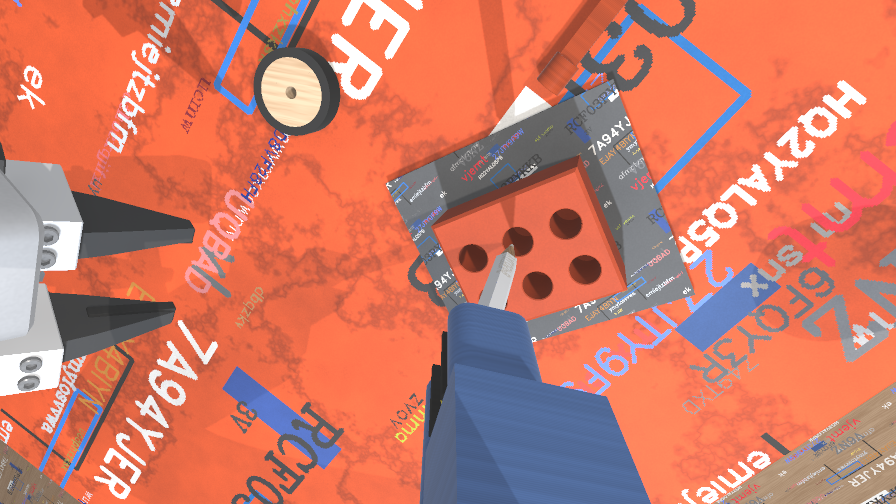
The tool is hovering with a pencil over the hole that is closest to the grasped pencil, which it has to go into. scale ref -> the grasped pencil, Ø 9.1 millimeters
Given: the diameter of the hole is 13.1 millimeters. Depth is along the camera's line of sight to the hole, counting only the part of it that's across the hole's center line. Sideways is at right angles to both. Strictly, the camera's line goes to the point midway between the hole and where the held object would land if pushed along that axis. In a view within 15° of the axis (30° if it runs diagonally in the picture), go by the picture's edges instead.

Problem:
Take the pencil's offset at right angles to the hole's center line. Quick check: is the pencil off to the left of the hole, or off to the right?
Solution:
It's off to the left.
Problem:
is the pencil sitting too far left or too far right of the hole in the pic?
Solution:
too far left
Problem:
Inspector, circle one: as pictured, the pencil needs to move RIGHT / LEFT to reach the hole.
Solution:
Right
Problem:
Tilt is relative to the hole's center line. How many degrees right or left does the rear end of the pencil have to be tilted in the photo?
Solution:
2° left.
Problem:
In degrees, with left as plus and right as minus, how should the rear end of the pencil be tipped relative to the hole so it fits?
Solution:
+2°
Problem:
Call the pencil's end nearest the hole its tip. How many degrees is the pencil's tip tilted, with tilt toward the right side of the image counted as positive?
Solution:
-2°
